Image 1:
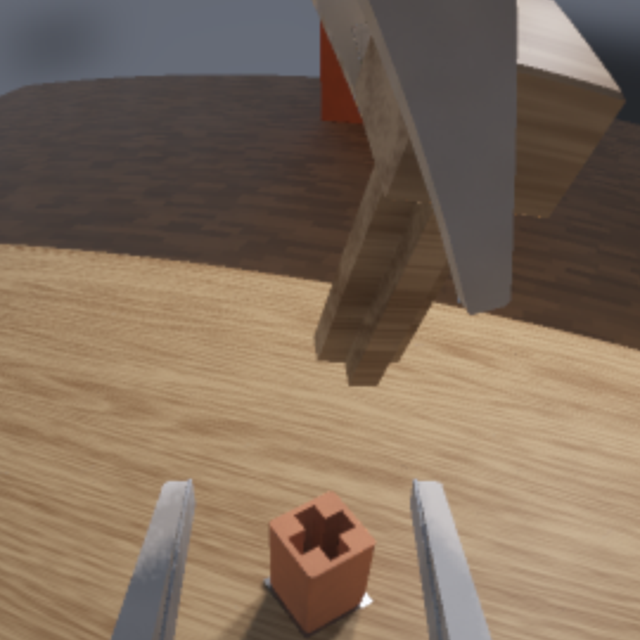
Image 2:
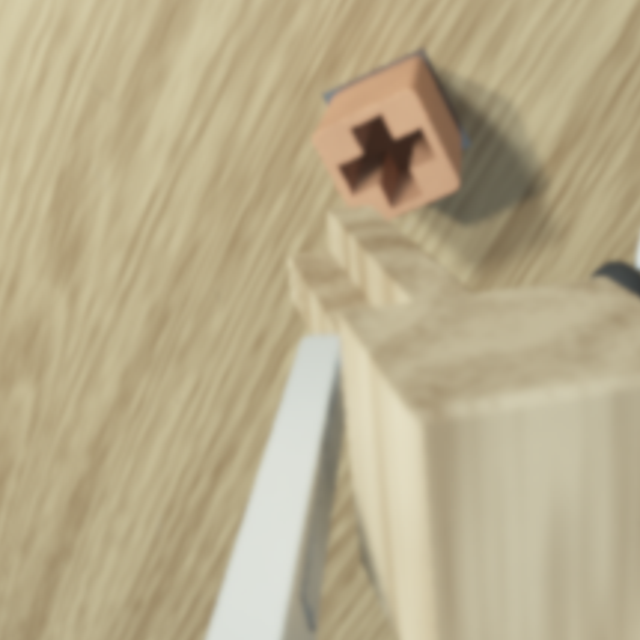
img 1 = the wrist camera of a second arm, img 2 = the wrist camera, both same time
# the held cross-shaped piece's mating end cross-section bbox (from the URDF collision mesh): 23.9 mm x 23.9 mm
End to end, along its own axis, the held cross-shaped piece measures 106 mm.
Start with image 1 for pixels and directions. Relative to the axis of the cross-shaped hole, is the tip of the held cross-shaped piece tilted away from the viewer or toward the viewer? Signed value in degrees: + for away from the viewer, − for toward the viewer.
16
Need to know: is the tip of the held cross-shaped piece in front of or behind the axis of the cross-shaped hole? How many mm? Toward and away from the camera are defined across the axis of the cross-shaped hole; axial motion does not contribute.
Behind, 1.3 mm
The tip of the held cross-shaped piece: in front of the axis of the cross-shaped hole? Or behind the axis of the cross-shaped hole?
Behind
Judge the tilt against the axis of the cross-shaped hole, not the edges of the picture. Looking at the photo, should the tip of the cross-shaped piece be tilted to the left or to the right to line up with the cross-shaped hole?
To the right.
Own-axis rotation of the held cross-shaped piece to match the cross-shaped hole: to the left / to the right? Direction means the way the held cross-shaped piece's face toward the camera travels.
Right
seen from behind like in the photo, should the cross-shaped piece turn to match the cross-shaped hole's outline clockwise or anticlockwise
anticlockwise
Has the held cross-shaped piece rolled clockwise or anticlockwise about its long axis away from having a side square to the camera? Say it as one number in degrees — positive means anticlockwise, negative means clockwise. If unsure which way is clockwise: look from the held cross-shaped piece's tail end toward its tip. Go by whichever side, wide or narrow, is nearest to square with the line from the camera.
29
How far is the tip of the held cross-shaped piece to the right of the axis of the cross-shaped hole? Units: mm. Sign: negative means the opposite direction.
5.6
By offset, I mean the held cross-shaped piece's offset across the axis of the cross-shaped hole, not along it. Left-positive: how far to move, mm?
5.6 mm
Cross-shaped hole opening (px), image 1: (322, 532)
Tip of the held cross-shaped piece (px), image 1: (356, 349)
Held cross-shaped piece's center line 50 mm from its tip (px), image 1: (411, 229)
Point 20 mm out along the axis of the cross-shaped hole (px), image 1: (324, 499)
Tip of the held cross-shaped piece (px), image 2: (352, 269)
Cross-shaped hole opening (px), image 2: (386, 161)
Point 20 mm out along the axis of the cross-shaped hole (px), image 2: (380, 185)
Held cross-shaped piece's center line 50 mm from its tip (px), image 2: (426, 357)
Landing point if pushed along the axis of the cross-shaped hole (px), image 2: (386, 141)
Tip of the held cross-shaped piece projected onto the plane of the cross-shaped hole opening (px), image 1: (336, 530)
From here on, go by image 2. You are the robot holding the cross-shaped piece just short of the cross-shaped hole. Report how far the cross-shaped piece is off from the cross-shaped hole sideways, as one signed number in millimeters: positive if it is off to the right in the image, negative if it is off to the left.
-1.4 mm
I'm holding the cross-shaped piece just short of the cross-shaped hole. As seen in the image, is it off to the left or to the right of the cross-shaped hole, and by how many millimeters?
To the left, 1.4 mm
